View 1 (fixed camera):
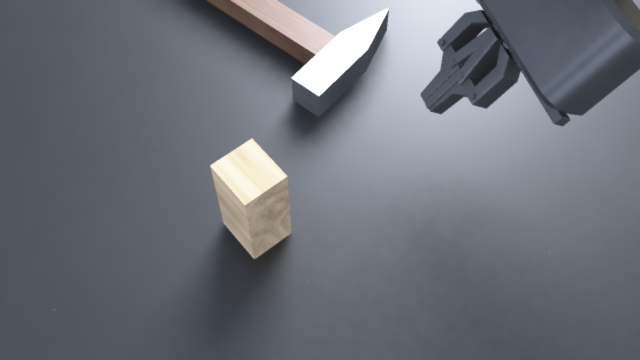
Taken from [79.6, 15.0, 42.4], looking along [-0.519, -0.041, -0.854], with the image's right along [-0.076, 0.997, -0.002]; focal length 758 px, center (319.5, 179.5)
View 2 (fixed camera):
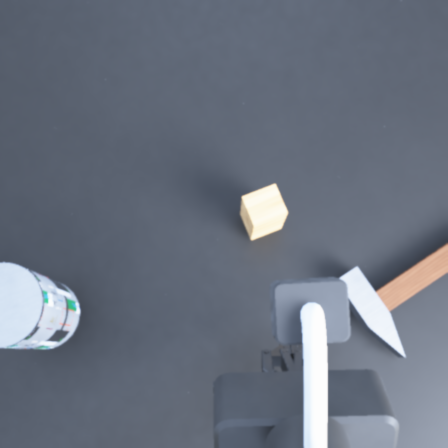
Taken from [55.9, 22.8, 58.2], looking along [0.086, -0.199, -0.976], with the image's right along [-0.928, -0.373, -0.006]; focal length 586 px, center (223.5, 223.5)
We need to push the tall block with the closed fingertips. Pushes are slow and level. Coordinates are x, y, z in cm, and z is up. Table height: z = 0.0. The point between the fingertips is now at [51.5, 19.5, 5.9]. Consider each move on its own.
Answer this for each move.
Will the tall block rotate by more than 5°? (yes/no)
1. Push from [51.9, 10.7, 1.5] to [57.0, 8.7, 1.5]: yes
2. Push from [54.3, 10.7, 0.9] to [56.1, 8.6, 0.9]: yes
